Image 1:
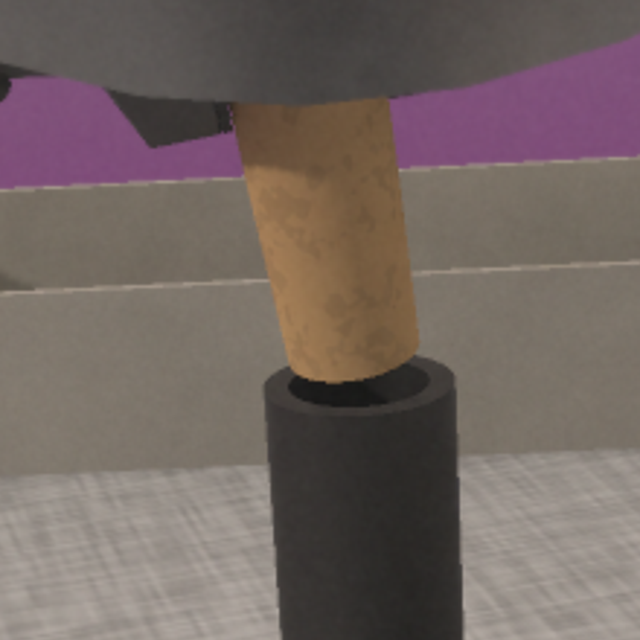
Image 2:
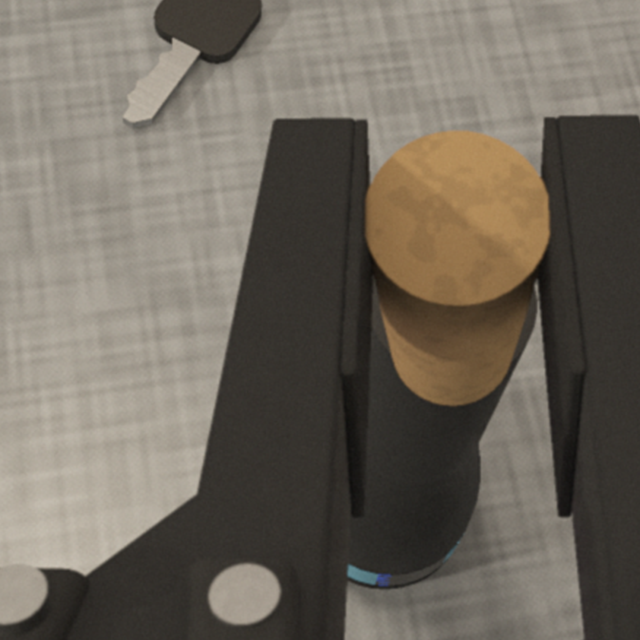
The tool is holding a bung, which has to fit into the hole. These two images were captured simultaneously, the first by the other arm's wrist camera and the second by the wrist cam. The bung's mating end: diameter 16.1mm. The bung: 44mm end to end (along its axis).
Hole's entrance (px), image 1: (359,382)
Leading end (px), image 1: (354,350)
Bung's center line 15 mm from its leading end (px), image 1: (331,224)
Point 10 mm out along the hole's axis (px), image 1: (354,298)
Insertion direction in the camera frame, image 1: [0.06, 0.91, 0.42]
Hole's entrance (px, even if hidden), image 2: (452,299)
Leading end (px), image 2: (451,346)
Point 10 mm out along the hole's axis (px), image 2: (463,266)
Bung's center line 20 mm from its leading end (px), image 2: (453,296)
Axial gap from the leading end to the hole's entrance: 7.0 mm
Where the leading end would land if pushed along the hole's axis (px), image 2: (444,367)
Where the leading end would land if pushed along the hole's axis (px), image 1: (357,411)

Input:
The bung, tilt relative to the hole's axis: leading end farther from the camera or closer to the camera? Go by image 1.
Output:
Farther

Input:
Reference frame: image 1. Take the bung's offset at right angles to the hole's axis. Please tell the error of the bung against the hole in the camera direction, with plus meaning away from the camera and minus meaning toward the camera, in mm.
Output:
-9.4 mm

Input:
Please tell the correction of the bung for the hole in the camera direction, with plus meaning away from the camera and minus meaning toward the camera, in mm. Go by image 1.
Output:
+9.4 mm

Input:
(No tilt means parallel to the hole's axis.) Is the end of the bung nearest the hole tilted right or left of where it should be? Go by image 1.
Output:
right

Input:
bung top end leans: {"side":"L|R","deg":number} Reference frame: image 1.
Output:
{"side":"L","deg":6.6}

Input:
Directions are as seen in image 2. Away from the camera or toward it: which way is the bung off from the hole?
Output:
toward

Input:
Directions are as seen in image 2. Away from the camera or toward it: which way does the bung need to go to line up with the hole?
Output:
away

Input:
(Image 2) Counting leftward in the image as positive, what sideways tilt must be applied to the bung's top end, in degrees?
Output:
-4.7°

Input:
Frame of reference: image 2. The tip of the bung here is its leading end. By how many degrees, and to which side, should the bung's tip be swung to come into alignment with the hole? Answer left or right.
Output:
4.7 degrees, left
